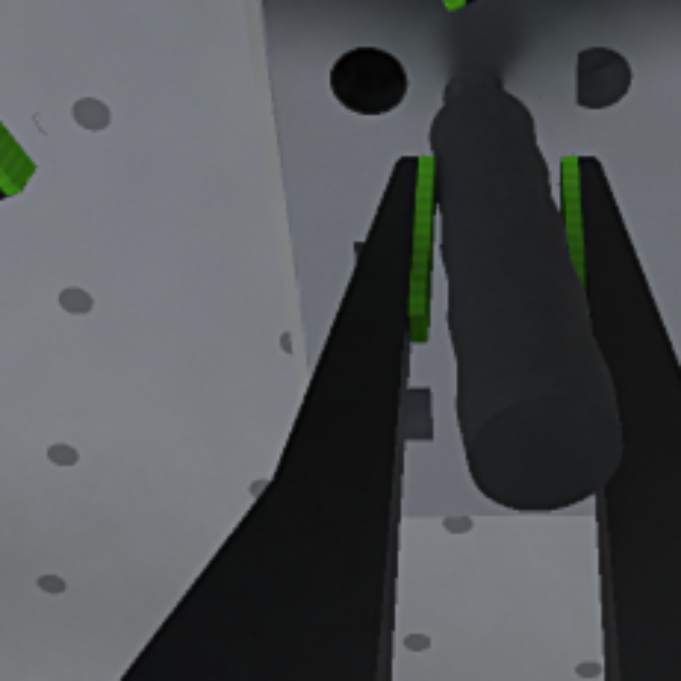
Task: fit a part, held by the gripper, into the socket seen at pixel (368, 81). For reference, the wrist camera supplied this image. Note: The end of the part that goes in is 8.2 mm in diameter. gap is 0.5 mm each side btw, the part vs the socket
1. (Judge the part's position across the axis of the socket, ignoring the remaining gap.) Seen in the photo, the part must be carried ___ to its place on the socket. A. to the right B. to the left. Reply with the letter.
B
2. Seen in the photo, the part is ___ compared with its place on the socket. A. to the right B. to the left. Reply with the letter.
A
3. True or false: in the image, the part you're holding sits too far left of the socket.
False
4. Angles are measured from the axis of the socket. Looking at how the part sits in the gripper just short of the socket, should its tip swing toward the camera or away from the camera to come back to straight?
Its tip should swing 3.2° toward the camera.
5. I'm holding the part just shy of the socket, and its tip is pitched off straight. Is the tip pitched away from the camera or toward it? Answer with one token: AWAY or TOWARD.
AWAY
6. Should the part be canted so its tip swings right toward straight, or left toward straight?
Right
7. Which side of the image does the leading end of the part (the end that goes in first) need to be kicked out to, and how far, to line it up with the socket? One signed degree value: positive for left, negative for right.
-5.9°
